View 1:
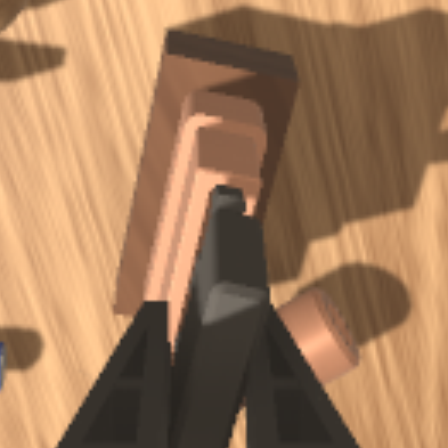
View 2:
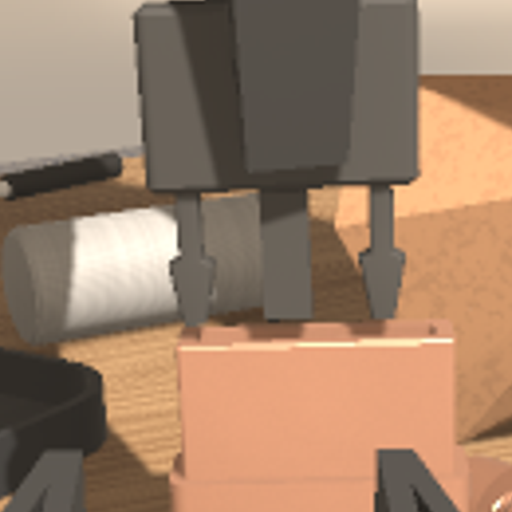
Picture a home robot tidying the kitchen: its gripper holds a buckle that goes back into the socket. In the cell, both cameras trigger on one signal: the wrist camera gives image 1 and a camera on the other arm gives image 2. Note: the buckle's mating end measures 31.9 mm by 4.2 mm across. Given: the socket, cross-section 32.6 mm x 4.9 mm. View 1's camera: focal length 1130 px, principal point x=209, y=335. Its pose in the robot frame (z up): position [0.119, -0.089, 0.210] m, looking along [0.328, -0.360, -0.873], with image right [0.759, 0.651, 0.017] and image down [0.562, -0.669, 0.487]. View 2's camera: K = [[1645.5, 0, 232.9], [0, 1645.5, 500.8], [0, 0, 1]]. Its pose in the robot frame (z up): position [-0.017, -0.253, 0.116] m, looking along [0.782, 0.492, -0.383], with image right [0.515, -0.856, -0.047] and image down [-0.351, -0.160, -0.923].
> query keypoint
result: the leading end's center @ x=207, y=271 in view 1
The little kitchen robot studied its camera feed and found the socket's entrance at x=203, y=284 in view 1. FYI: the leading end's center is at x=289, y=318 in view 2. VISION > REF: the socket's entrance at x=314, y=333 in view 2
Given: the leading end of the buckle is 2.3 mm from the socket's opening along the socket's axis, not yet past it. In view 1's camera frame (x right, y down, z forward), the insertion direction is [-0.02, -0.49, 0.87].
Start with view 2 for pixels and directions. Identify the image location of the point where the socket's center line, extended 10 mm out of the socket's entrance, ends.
x=312, y=261

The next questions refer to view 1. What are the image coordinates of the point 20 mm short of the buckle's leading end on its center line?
x=207, y=332

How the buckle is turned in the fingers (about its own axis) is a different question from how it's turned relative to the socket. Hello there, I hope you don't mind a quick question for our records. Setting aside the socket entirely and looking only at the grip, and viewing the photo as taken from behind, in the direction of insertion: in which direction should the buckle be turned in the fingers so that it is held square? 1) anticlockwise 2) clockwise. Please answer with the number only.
1

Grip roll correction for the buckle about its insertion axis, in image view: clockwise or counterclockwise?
counterclockwise

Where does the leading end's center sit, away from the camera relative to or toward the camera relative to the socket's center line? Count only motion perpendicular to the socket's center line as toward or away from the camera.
Toward

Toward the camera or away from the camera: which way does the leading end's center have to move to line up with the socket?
Away

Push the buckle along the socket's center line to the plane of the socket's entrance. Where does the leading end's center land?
x=207, y=264

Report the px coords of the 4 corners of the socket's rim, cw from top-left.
x=210, y=186, x=242, y=192, x=197, y=373, x=167, y=368

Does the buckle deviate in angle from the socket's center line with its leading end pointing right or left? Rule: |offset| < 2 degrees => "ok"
ok

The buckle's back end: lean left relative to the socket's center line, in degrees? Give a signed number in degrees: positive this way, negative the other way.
0.8

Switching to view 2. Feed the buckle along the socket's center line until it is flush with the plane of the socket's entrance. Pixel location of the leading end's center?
x=289, y=334

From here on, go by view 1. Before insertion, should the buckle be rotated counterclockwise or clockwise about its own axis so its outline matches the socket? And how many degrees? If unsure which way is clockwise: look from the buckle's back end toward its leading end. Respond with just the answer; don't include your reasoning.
0.9 degrees counterclockwise

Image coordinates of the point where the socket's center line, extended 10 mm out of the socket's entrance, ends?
x=204, y=314

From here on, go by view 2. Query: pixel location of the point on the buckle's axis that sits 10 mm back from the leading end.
x=286, y=246

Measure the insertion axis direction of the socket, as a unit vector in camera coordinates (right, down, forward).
[0.05, 0.92, 0.38]

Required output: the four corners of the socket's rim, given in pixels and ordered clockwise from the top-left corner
x=197, y=331, x=433, y=324, x=435, y=334, x=195, y=342
